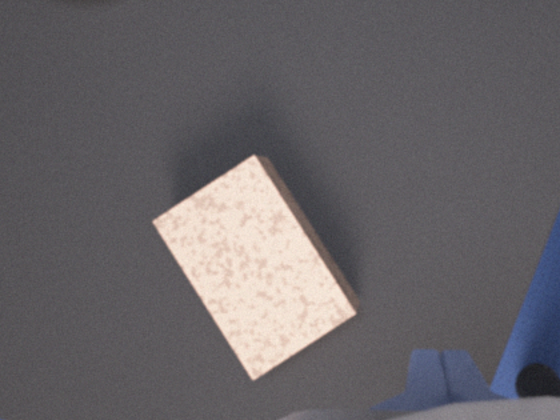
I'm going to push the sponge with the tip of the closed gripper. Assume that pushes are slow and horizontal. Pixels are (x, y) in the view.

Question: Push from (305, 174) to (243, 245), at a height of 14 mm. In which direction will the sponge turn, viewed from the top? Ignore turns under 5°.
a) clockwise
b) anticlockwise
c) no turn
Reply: b
